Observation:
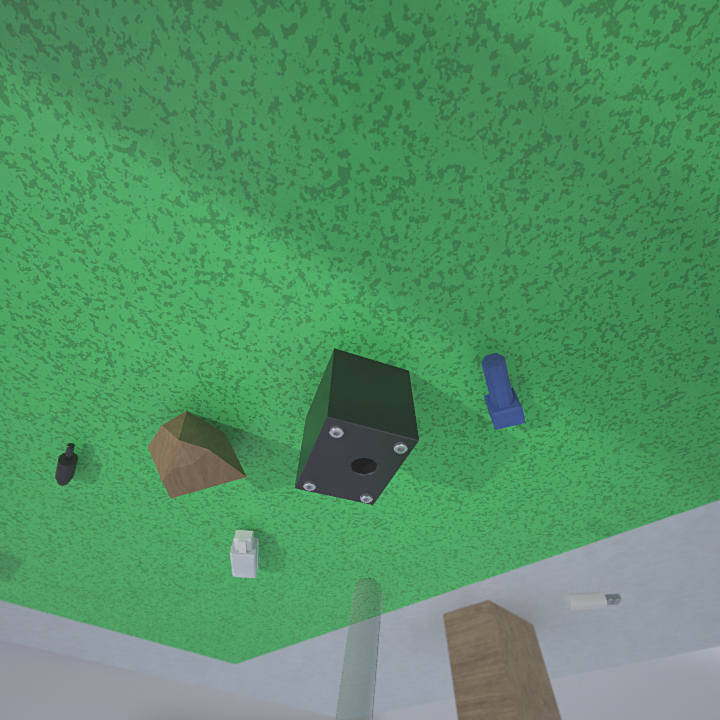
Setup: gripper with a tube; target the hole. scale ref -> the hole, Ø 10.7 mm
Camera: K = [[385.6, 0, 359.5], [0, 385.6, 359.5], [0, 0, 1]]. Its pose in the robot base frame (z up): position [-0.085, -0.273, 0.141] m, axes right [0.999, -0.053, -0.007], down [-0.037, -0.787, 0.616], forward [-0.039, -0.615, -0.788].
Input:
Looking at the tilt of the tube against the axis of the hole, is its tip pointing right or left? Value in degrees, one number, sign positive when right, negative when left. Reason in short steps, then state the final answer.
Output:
Tip at (369, 580)
30 mm back along its center line: (356, 697)
If it were straight, that would be at (371, 706)
The difference has a component of 14.3 px left
At about 4.01 px/mm, that's 14.3 / 4.01 = 3.6 mm
Its rear end leans asin(3.6 / 30) = 7° that way, so its tip points right
Answer: 7

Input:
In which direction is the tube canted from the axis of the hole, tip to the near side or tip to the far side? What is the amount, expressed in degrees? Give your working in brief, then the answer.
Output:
If it were straight, the tube would be seen about 68° from end-on
It's seen about 57° from end-on
Its rear end leans 68 - 57 = 11° to the near side, so its tip points to the far side
Answer: far side, 11 deg

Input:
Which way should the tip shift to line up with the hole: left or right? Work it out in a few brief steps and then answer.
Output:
Tip at (369, 580), hole at (364, 466)
Gap along the axis ≈ 45.0 mm
Pushed straight in, it lands at (368, 462)
Its miss has a component of 4.2 px right
Scale that way ≈ 2.45 px/mm
Offset = 4.2 / 2.45 = 1.7 mm
Answer: left

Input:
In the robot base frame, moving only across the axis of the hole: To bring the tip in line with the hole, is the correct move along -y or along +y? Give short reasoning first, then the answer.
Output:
Move right ≈ -1.7 mm, along [1.00, -0.04, 0.00]
Move to the far side ≈ 2.9 mm, along [-0.04, -1.00, 0.00]
y: -1.7 × -0.04 + 2.9 × -1.0 = -2.8 mm
Answer: -y

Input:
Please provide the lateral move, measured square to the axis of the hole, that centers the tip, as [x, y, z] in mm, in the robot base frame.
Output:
[-1.8, -2.9, 0.0]

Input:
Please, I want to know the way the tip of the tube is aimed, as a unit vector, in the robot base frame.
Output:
[0.11, -0.19, -0.98]

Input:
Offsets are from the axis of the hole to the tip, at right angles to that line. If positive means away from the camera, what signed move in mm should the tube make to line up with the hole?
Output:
+2.9 mm

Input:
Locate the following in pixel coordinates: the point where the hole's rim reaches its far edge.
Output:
(364, 474)

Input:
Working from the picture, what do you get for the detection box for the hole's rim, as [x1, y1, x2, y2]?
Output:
[351, 458, 377, 474]

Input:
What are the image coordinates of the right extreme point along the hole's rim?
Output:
(377, 466)

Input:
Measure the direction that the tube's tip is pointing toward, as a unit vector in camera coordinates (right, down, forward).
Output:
[0.13, -0.45, 0.88]

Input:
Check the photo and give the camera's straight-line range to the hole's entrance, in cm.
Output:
16.5 cm
